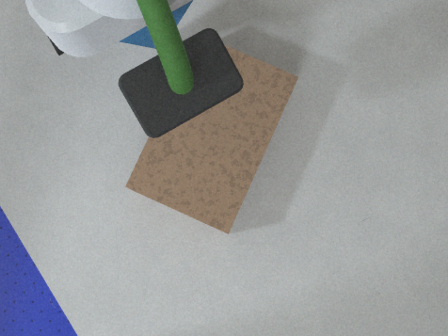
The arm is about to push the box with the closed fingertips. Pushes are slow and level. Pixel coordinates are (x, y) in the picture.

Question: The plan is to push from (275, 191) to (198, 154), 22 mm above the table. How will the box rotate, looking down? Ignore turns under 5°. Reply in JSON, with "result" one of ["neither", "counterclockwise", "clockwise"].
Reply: {"result": "clockwise"}
